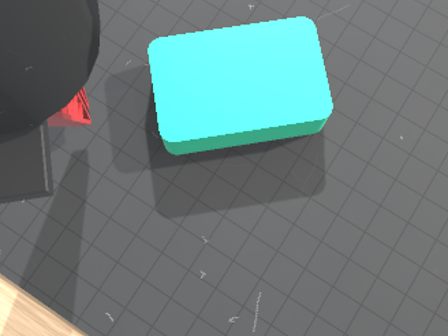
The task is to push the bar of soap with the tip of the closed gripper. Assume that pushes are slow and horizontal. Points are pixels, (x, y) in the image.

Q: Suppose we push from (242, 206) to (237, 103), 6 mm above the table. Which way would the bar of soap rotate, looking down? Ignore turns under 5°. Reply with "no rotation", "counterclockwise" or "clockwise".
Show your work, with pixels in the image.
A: In the image, it goes mostly up.
The center of mass is at (238, 86). Projected to the push's height, it's at (238, 91).
The push's line passes through the center of mass.
Pushing up, through the center of mass, slides it with almost no turn.
Answer: no rotation
